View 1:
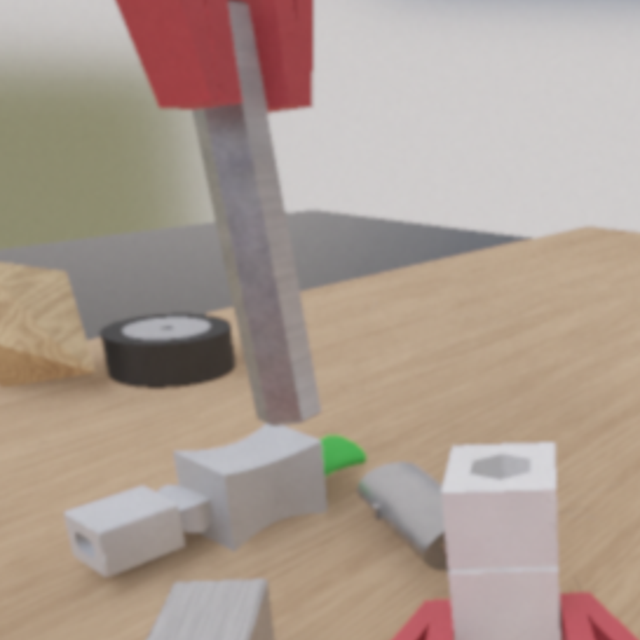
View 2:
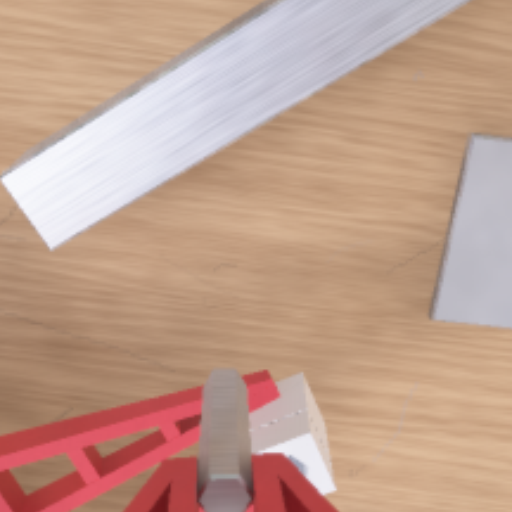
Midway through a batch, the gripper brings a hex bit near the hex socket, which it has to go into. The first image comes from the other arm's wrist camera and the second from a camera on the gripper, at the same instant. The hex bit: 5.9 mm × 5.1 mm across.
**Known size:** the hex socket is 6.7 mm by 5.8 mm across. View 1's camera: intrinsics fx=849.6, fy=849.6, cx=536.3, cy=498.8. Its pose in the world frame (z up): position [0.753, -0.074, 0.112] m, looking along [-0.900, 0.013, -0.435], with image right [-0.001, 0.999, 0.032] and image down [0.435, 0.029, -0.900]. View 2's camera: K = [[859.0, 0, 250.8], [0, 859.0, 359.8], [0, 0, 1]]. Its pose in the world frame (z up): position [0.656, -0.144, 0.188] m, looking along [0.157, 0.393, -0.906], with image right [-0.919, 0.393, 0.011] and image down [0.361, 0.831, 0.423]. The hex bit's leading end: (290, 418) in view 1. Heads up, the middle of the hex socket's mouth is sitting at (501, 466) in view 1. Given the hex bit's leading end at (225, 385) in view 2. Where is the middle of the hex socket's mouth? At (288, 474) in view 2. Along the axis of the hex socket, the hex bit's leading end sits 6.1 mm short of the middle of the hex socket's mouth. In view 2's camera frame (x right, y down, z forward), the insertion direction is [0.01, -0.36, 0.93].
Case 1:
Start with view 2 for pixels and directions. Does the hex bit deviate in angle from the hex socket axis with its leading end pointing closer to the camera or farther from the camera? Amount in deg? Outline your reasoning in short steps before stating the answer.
Leading end at (225, 385)
30 mm back along its center line: (225, 482)
If it were straight, that would be at (214, 499)
The difference has a component of 16.7 px closer to the camera
At about 8.51 px/mm, that's 16.7 / 8.51 = 2.0 mm
Its rear end leans asin(2.0 / 30) = 4° that way, so its leading end points farther from the camera
So: farther, 4°
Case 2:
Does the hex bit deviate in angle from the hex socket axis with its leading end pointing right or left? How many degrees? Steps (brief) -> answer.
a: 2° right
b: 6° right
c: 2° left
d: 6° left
Leading end at (225, 385)
30 mm back along its center line: (225, 482)
If it were straight, that would be at (214, 499)
The difference has a component of 10.4 px right
At about 9.71 px/mm, that's 10.4 / 9.71 = 1.1 mm
Its rear end leans asin(1.1 / 30) = 2° that way, so its leading end points left
So: c
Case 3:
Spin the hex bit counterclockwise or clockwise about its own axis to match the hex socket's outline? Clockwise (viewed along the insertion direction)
counterclockwise
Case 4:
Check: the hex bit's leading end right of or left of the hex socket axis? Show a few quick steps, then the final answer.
Leading end at (225, 385), hex socket at (288, 474)
Gap along the axis ≈ 6.1 mm
Pushed straight in, it lands at (226, 368)
Its miss has a component of 61.2 px left
Scale that way ≈ 6.85 px/mm
Offset = 61.2 / 6.85 = 8.9 mm
So: left
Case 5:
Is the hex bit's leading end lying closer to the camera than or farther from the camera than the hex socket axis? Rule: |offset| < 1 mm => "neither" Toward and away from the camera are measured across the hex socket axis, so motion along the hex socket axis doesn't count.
closer
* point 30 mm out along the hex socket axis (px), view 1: (482, 130)
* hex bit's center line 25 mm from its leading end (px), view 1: (232, 126)
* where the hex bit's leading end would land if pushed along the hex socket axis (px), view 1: (300, 478)
